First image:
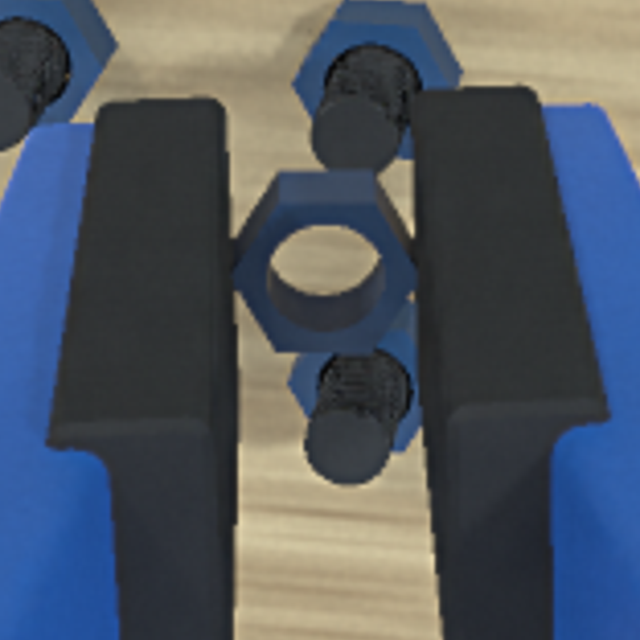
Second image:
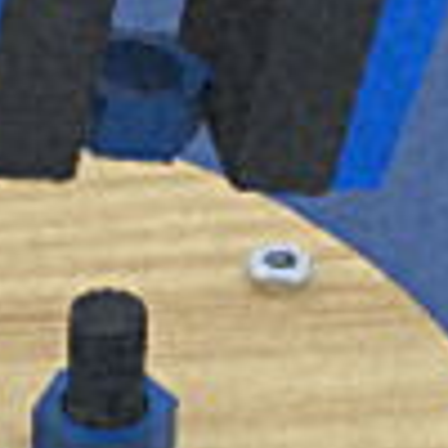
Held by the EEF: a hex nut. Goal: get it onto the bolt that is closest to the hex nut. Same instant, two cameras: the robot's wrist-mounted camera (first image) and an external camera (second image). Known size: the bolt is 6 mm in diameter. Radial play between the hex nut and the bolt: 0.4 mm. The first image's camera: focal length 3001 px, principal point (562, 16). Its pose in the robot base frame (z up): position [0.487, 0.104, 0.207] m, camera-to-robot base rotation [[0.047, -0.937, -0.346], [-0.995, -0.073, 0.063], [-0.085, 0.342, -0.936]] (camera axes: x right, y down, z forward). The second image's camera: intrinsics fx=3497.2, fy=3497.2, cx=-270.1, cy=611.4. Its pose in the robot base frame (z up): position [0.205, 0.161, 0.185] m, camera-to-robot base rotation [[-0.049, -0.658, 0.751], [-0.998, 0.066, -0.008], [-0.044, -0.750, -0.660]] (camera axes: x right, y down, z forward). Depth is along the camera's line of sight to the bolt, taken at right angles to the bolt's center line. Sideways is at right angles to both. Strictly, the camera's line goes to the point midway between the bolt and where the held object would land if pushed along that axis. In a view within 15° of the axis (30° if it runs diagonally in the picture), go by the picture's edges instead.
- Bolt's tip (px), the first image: (353, 140)
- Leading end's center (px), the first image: (324, 242)
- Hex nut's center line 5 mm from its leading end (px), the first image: (325, 278)
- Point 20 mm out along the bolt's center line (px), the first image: (302, 270)
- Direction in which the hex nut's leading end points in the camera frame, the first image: [-0.09, -0.34, 0.94]
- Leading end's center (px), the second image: (123, 126)
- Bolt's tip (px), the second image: (108, 309)
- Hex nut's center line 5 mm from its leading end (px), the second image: (137, 66)
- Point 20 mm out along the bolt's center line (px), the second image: (116, 78)
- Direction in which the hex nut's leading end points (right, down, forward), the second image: [-0.13, 0.76, 0.64]
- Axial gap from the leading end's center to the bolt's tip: 15.9 mm
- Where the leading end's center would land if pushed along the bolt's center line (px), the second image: (117, 308)
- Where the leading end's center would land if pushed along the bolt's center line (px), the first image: (363, 140)
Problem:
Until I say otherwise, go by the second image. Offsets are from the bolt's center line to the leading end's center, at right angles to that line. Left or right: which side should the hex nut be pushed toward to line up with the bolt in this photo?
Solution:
left
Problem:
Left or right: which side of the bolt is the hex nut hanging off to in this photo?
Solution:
right
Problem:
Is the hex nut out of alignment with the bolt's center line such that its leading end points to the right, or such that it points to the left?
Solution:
Left
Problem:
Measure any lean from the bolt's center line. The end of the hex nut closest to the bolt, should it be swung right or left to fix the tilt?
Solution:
It should be swung right.
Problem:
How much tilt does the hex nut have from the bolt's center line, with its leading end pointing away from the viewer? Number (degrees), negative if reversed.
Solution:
-2
